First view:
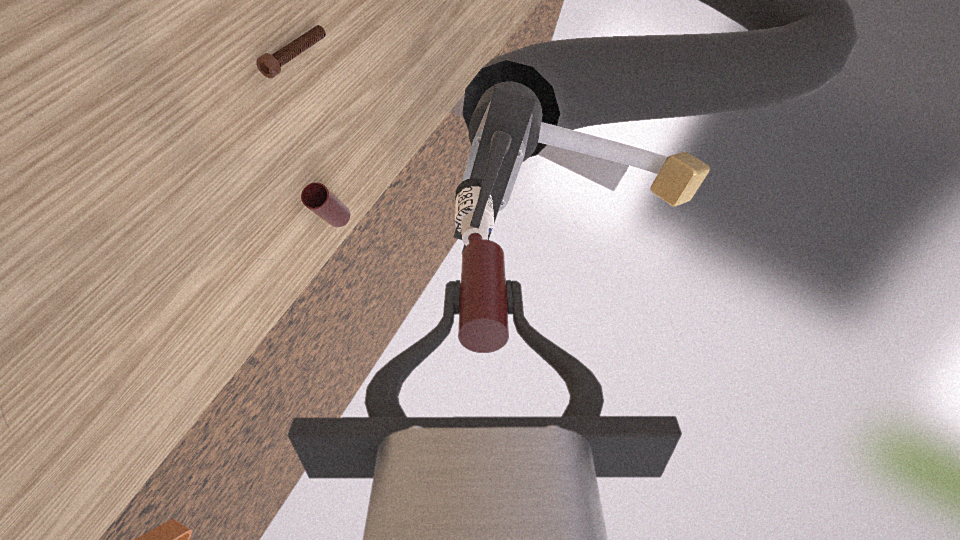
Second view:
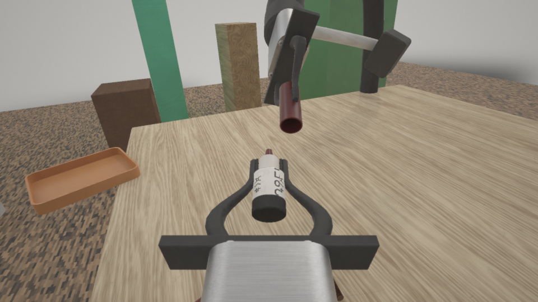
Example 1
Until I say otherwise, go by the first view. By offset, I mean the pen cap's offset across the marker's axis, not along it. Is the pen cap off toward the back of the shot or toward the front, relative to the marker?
Toward the front

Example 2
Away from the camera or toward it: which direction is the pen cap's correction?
Away from the camera.

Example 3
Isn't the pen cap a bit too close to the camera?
Yes

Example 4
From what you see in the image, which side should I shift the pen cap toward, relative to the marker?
The left

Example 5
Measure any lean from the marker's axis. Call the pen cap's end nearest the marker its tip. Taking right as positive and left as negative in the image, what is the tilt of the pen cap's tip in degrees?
2°

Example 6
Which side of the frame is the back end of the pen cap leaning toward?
Left
